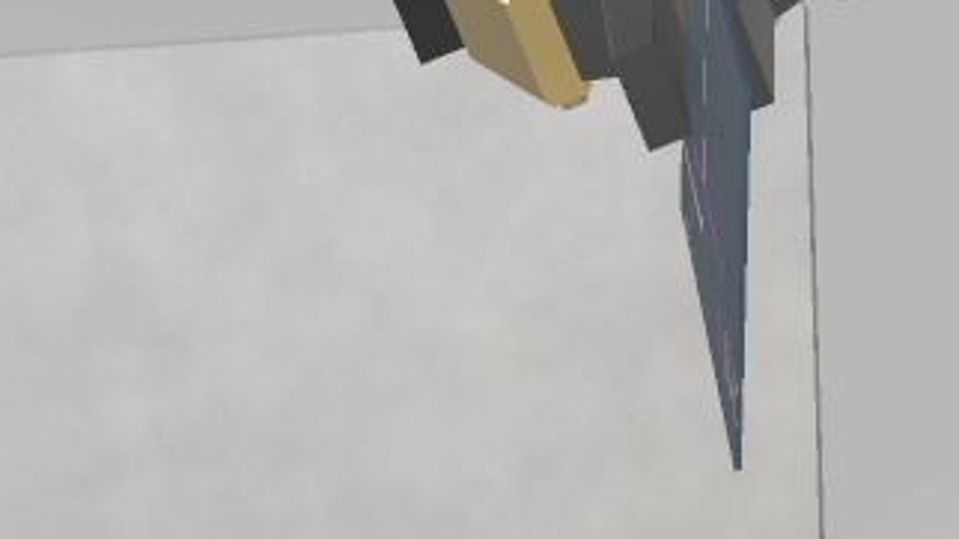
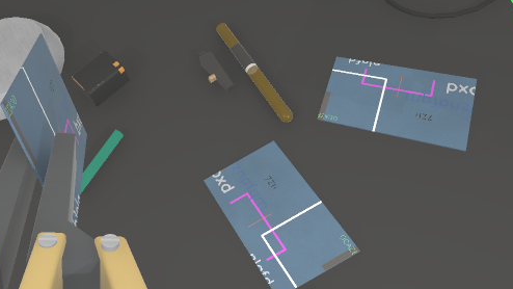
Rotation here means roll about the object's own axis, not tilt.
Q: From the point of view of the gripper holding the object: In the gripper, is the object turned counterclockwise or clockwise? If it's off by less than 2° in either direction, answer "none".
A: Counterclockwise
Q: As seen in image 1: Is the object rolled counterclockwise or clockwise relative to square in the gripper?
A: Clockwise
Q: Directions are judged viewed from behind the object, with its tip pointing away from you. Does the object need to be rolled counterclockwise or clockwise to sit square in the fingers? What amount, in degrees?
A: Clockwise, 22°
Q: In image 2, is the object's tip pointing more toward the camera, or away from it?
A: Away
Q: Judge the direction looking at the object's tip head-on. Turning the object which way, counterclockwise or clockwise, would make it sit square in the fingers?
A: Counterclockwise
